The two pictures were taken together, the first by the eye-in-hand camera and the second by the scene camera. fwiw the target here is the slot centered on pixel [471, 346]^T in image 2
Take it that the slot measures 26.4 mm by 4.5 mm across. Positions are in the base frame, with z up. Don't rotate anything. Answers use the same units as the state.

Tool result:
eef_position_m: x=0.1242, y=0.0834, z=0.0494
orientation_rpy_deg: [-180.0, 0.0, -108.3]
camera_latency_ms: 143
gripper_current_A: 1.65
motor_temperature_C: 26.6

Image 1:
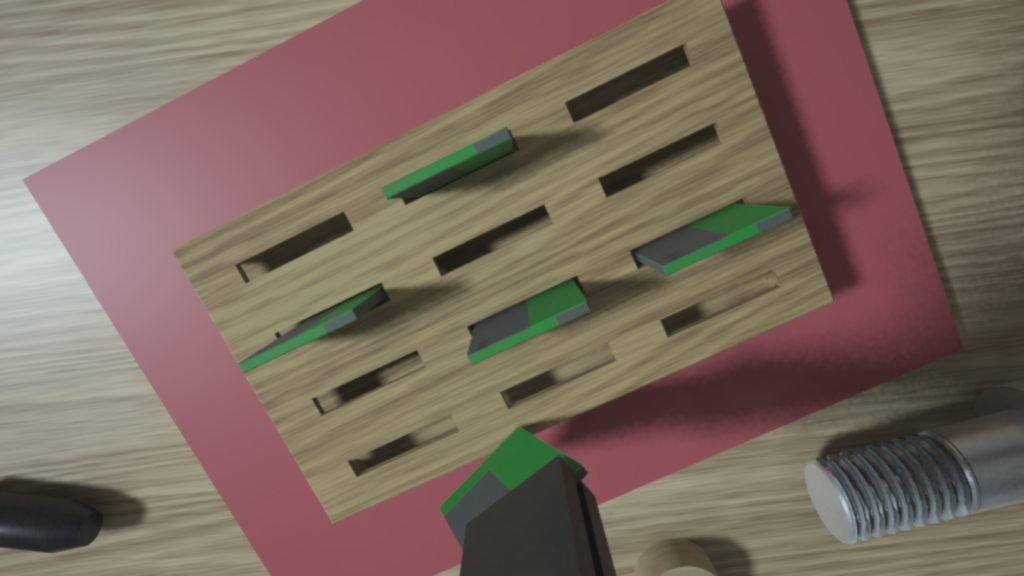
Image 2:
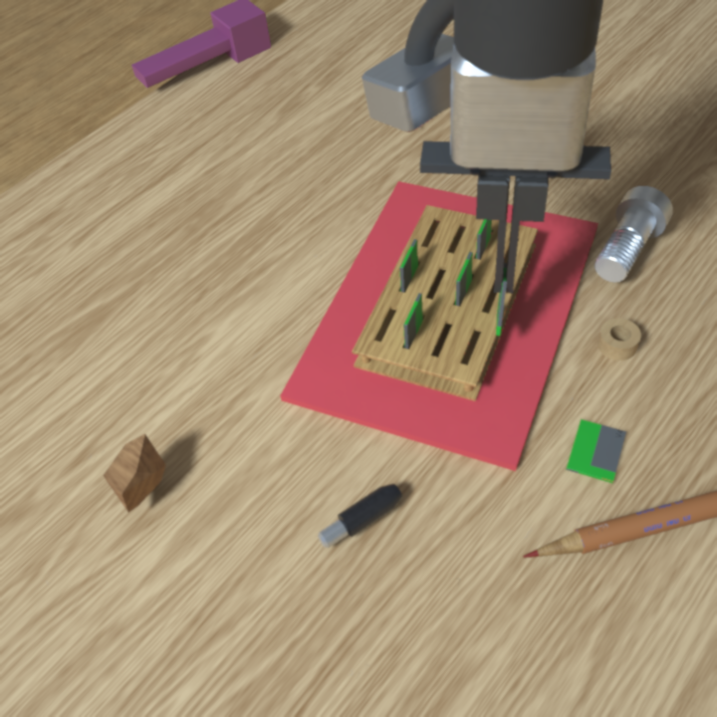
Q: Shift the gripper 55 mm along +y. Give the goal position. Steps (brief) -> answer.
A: Now at x=0.1242, y=0.0834, z=0.0494
Move by x=0.0000, y=0.0550, z=0.0000
x: 0.1242 + 0.0000 = 0.1242
y: 0.0834 + 0.0550 = 0.1384
z: 0.0494 + 0.0000 = 0.0494
So: x=0.1242, y=0.1384, z=0.0494
